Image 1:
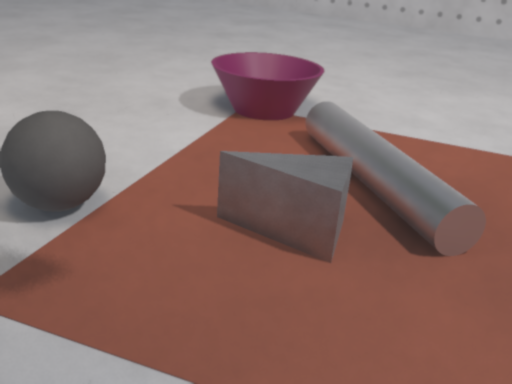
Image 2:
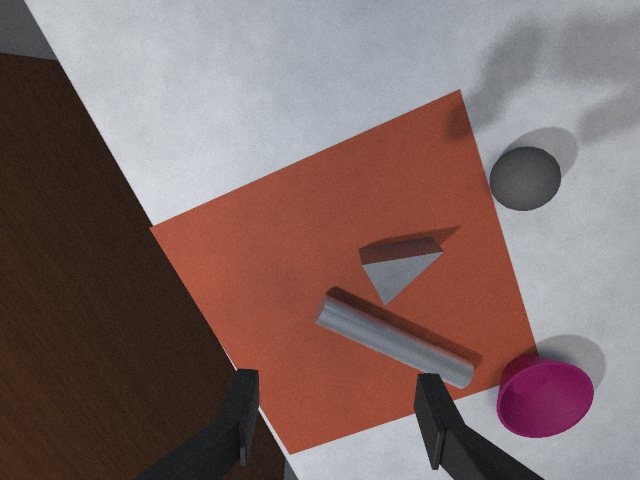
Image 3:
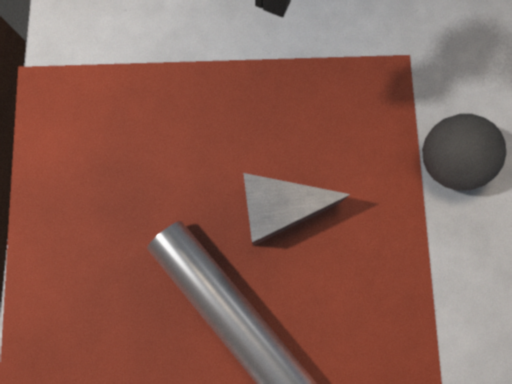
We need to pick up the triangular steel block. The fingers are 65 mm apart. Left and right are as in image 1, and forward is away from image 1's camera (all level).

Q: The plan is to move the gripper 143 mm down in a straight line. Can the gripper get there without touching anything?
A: Yes
